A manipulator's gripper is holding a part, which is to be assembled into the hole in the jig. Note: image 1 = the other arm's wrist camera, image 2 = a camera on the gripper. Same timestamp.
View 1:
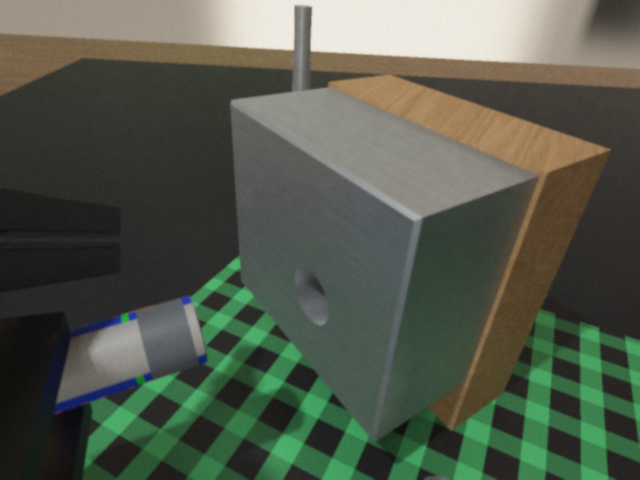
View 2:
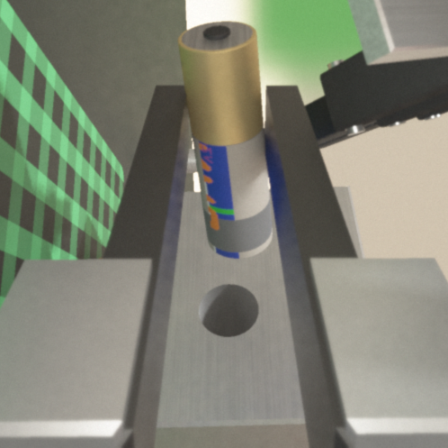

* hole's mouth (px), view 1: (310, 296)
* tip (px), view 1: (199, 328)
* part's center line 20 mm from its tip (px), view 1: (129, 349)
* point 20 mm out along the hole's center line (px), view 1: (261, 316)
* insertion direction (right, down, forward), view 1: [0.82, -0.28, 0.50]
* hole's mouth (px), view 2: (228, 309)
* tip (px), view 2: (239, 236)
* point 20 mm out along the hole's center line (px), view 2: (226, 276)
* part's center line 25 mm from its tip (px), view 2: (232, 173)
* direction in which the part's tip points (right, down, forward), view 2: [0.09, 0.85, 0.51]
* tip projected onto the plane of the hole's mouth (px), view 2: (243, 308)
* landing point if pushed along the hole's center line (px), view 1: (310, 284)
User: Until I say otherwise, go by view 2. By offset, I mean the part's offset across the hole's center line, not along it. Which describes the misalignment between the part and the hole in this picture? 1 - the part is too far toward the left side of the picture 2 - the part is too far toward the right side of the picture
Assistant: 2
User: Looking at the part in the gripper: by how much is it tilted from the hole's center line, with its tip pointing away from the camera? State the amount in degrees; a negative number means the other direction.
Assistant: -9
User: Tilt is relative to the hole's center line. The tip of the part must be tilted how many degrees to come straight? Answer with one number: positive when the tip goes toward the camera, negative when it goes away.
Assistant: -9°
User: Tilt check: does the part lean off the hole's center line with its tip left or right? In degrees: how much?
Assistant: 3° right
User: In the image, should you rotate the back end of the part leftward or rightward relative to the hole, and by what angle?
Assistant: Rightward, 3°
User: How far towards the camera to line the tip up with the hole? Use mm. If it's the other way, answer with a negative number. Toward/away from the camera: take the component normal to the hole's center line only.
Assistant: 0.1
